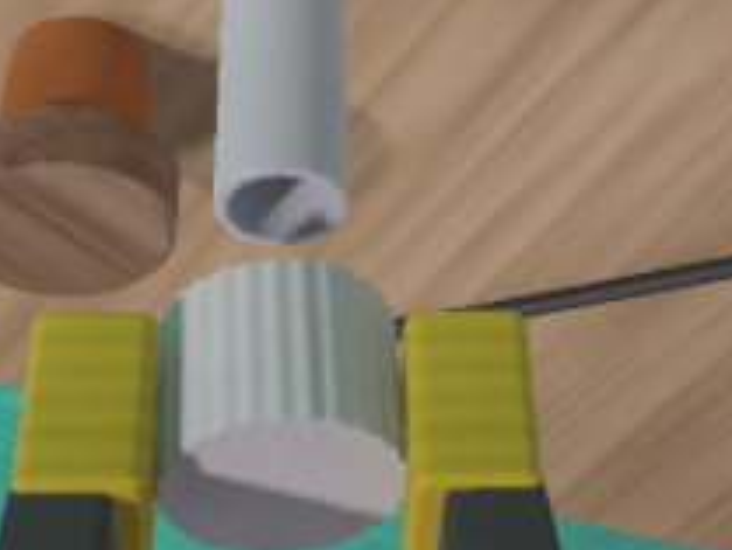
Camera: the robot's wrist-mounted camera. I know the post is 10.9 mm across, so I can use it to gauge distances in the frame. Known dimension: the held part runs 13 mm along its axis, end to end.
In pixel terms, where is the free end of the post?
(280, 208)
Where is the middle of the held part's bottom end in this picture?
(277, 331)
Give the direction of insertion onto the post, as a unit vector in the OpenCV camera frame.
[-0.05, -0.70, 0.72]
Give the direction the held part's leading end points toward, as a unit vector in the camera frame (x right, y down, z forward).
[-0.10, -0.65, 0.76]
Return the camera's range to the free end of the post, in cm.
15.6 cm
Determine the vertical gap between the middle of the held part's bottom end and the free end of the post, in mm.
12.6
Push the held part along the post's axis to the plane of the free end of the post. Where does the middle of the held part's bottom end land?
(279, 192)
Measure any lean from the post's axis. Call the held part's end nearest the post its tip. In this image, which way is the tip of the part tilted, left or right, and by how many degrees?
Left, 3 degrees
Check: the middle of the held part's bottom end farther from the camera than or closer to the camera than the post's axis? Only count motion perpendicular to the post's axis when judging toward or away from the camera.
closer
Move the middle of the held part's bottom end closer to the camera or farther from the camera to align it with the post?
farther
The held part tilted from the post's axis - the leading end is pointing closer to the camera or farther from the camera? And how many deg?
4 degrees farther
